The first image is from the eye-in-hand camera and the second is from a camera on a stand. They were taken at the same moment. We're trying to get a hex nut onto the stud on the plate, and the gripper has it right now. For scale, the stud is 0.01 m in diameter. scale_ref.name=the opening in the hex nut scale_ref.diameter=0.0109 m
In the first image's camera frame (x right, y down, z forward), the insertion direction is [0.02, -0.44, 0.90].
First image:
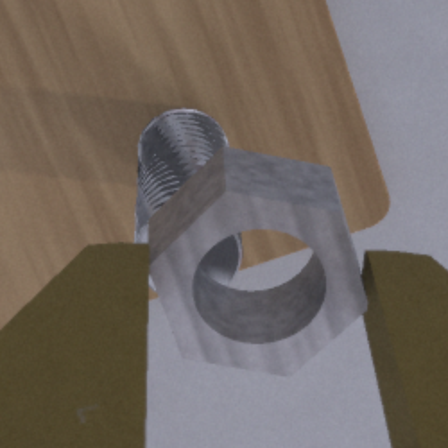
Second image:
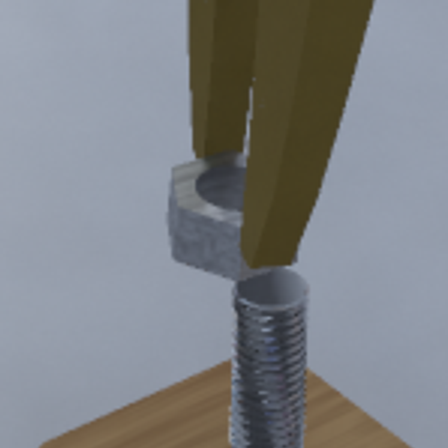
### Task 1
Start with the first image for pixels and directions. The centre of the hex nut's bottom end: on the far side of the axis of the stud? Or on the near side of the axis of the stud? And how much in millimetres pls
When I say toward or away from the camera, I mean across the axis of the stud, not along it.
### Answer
Near side, 3 mm
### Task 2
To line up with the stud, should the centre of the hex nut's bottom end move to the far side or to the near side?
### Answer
Far side
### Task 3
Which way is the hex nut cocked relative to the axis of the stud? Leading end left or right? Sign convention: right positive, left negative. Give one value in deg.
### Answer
0.8
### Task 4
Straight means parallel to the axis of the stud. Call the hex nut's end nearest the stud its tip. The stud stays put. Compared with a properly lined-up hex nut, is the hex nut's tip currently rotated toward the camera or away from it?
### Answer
The tip is rotated 4.3° toward the camera.
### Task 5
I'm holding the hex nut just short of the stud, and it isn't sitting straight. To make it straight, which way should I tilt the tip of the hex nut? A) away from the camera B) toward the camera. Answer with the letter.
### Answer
A
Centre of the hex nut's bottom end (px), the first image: [253, 237]
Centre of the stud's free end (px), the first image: [188, 256]
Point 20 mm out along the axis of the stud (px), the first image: [194, 367]
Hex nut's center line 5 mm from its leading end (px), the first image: [256, 266]
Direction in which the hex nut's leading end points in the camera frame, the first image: [0.02, -0.51, 0.86]
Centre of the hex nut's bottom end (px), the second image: [231, 242]
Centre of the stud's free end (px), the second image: [271, 286]
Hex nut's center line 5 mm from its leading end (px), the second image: [234, 210]
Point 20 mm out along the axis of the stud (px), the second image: [274, 157]
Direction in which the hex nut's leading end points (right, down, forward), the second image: [-0.09, 0.83, 0.54]
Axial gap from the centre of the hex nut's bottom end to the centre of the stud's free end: 4 mm
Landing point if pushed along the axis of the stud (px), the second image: [230, 267]
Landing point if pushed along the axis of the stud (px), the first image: [250, 218]
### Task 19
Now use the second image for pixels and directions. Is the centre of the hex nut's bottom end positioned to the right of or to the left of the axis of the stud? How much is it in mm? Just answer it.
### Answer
Left, 5 mm
